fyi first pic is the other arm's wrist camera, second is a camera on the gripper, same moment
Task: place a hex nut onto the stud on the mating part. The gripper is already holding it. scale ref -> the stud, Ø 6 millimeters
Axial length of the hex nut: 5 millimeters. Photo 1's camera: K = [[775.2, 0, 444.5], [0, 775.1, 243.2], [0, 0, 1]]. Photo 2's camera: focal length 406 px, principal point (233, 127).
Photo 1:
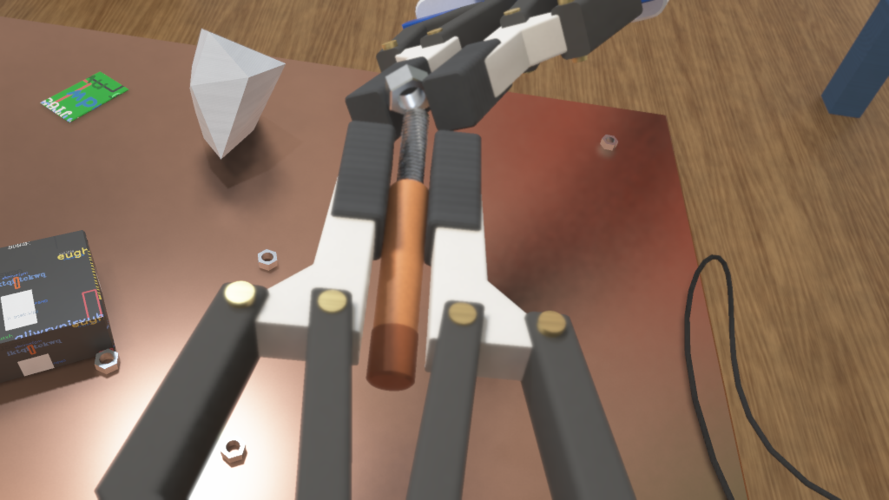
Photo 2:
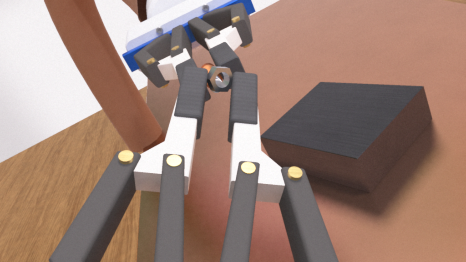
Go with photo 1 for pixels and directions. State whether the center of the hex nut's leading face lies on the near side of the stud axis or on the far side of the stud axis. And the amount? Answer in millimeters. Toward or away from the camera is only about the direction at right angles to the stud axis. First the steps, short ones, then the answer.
Leading end at (411, 98), stud at (416, 115)
Gap along the axis ≈ 2.0 mm
Pushed straight on, it lands at (410, 105)
Its miss has a component of 9.9 px to the near side
Scale that way ≈ 2.99 px/mm
Offset = 9.9 / 2.99 = 3.3 mm
Answer: Near side, 3.3 mm
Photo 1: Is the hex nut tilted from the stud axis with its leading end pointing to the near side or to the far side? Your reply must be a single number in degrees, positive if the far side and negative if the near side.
-11
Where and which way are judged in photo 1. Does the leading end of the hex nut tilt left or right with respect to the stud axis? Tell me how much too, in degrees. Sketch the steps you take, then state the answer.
Leading end at (411, 98)
10 mm back along its center line: (400, 71)
If it were straight, that would be at (414, 66)
The difference has a component of 13.5 px left
At about 4.34 px/mm, that's 13.5 / 4.34 = 3.1 mm
Its rear end leans asin(3.1 / 10) = 18° that way, so its leading end points right
Answer: Right, 18°
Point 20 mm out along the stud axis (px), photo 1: (423, 52)
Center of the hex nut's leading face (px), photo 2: (217, 78)
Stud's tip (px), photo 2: (216, 86)
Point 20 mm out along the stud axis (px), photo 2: (221, 94)
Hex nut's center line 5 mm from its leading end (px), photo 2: (222, 79)
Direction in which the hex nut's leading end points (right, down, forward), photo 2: [-0.46, -0.23, 0.86]
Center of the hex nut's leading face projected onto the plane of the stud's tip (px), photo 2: (216, 77)
